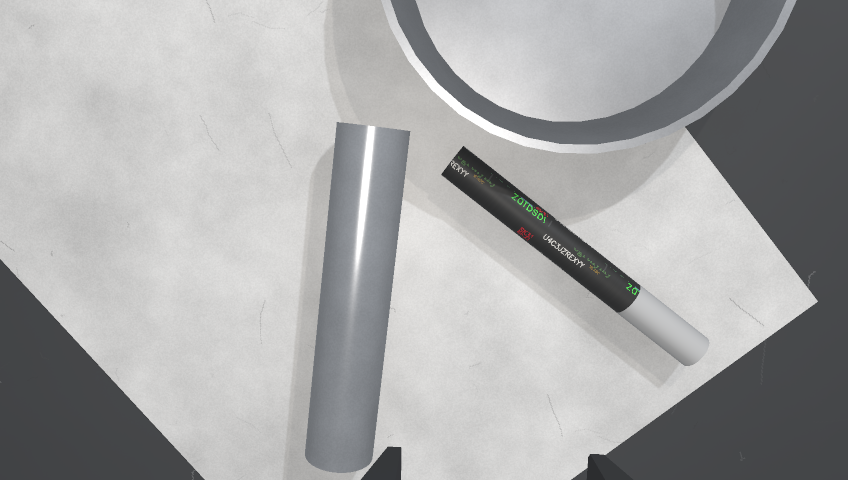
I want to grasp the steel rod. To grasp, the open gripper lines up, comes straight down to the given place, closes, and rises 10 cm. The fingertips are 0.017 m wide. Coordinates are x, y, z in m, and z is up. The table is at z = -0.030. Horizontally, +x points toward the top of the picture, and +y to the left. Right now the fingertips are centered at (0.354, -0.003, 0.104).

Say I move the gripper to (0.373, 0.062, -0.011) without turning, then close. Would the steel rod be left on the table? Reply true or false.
true

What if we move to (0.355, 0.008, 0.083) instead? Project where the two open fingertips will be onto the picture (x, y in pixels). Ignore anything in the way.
(369, 430) and (532, 436)

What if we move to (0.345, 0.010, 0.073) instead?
(367, 446) and (520, 452)

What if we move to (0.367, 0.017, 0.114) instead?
(312, 444) and (511, 451)
